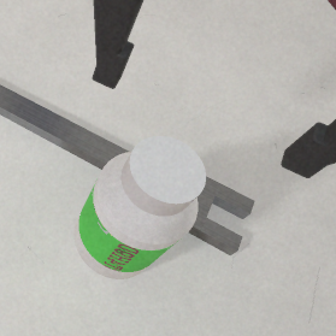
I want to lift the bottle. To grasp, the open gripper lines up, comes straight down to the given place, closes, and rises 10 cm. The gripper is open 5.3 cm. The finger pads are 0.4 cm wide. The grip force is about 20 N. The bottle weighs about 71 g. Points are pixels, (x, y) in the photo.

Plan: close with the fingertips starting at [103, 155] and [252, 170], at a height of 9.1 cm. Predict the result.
The fingers miss it, and close on air.
